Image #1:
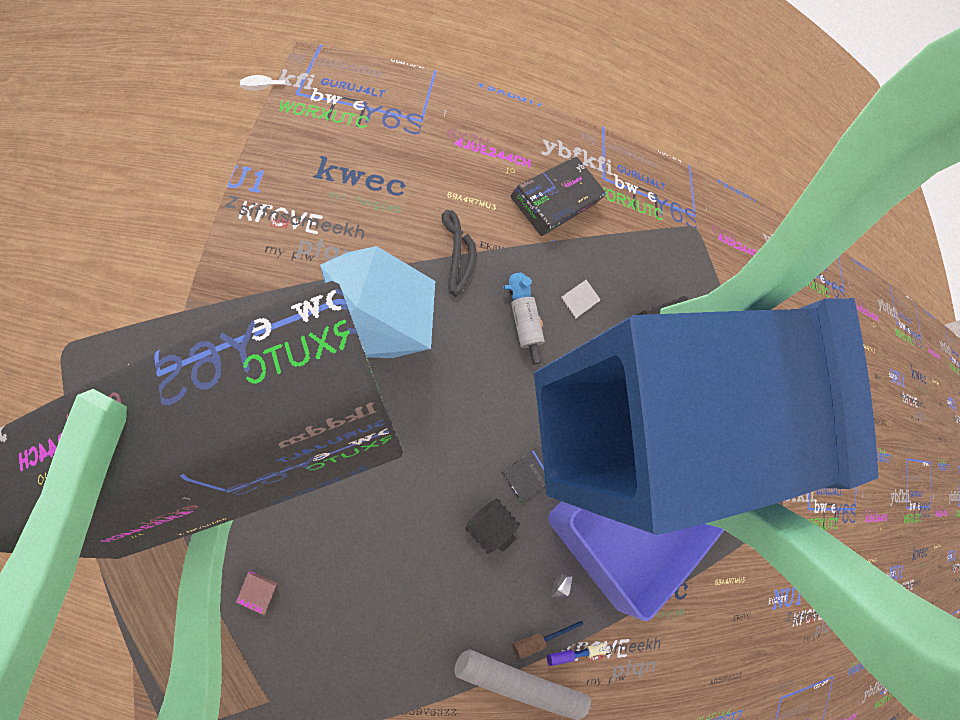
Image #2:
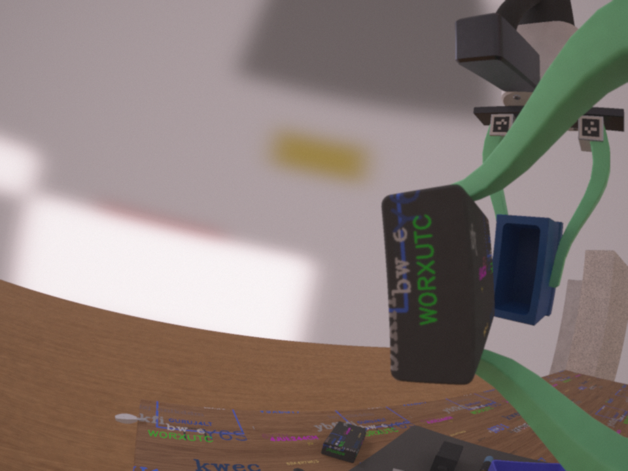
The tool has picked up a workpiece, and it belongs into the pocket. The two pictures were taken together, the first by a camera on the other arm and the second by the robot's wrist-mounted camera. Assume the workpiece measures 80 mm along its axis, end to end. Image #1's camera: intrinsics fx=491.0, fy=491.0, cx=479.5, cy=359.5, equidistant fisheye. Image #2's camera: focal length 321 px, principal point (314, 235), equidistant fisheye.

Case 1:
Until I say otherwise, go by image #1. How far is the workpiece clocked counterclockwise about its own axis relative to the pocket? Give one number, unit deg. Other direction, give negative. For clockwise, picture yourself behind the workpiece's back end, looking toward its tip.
12

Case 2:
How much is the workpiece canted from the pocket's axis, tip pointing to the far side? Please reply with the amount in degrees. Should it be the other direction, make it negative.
2

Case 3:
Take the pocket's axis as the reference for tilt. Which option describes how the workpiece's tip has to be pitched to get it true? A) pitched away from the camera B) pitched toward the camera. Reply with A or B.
B

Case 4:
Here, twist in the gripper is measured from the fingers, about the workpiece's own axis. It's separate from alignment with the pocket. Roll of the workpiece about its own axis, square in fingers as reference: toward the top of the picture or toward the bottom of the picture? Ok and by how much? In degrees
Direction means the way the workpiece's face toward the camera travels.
0°

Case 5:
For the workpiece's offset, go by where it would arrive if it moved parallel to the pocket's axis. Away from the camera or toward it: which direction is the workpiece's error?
Away from the camera.

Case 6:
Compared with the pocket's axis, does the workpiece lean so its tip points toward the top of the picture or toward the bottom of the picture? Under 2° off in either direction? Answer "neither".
Up

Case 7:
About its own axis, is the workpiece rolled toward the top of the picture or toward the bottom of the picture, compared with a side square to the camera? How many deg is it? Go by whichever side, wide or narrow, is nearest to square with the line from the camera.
Up, 19°

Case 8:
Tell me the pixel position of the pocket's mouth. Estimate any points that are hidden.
(577, 431)

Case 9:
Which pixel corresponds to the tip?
(376, 383)

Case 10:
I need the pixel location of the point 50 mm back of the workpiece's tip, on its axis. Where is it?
(150, 470)

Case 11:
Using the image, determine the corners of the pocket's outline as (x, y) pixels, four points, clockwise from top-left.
(539, 387), (622, 351), (638, 501), (549, 480)

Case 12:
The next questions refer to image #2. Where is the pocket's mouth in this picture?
(516, 268)

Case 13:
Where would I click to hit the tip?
(470, 269)

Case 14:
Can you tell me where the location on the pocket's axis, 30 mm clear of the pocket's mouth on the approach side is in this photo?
(500, 271)

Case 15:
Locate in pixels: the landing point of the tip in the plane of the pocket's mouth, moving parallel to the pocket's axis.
(496, 266)

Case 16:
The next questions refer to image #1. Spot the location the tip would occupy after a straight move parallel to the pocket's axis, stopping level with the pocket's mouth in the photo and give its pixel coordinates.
(569, 368)
